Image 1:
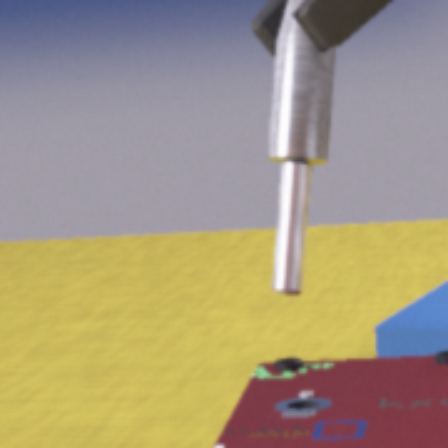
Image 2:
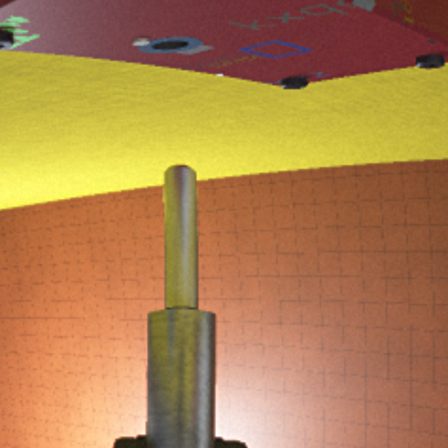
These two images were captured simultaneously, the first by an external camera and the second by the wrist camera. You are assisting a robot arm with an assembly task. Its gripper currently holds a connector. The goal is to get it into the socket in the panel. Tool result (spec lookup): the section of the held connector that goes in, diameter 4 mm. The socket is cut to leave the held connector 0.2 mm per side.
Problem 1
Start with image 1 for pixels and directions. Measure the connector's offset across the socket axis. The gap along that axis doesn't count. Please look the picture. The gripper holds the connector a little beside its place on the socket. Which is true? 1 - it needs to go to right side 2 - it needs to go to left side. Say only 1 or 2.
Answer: 1
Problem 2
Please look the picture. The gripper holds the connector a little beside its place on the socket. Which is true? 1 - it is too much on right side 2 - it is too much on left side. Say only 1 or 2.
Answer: 2
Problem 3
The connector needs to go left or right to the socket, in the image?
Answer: Right
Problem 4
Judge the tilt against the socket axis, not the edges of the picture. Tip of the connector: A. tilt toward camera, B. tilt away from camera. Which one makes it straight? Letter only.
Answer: B
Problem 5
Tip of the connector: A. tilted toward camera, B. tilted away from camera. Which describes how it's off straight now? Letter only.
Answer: A
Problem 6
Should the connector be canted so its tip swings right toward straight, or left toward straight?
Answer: Right
